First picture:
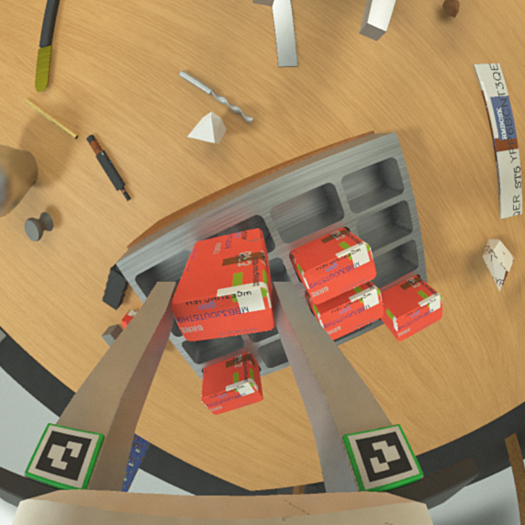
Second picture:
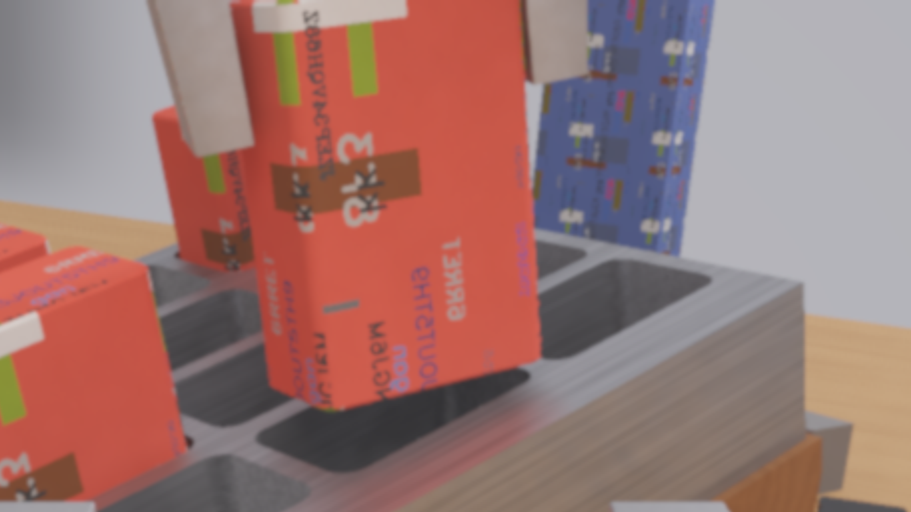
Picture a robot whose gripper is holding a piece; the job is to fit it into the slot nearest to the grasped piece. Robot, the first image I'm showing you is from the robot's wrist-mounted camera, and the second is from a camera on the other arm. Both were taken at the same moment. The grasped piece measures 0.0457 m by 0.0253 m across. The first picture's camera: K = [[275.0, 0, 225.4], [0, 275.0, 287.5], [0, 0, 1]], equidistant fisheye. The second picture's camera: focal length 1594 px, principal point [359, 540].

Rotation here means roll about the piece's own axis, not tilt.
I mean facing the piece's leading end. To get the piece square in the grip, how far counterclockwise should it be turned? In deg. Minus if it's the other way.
15
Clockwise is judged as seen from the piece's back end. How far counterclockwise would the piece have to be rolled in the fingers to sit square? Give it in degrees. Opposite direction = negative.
-15
